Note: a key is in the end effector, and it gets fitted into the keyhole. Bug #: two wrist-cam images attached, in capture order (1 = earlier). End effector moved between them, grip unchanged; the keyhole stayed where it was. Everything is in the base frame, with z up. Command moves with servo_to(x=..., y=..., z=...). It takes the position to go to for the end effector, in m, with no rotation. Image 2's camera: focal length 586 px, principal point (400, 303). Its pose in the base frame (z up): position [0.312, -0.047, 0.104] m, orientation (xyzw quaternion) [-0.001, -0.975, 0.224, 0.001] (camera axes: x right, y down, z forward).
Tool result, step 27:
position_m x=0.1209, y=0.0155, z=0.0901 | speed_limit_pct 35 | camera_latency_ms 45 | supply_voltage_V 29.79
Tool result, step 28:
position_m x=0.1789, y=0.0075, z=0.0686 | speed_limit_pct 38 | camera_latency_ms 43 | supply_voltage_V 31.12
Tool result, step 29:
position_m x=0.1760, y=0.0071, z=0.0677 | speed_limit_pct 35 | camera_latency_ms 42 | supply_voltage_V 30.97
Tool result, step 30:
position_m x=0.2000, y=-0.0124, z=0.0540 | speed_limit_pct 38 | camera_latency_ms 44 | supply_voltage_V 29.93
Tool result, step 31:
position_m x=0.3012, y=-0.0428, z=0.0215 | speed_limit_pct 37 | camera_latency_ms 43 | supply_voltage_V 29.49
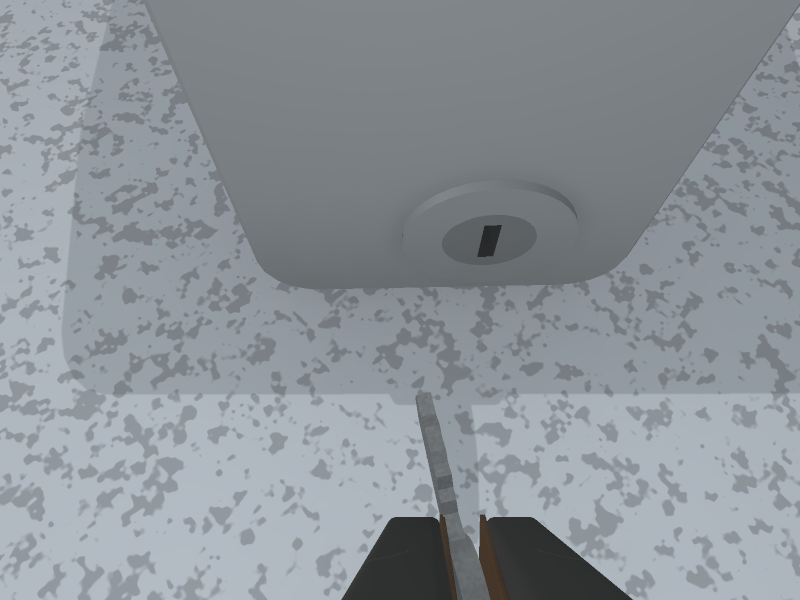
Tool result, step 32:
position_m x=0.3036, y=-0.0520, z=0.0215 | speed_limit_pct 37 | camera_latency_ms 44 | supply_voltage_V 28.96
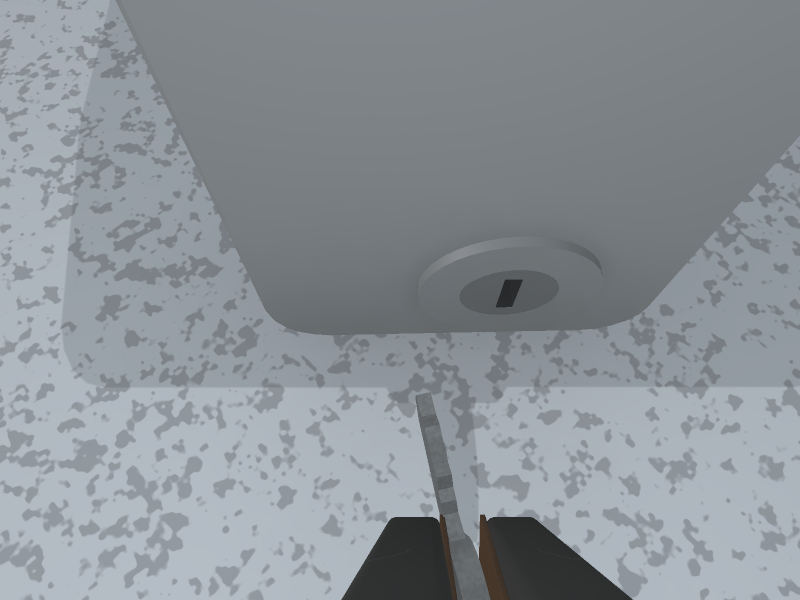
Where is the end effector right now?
x=0.3036, y=-0.0520, z=0.0215
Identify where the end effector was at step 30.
x=0.2000, y=-0.0124, z=0.0540
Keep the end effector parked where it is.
servo_to(x=0.3036, y=-0.0520, z=0.0215)
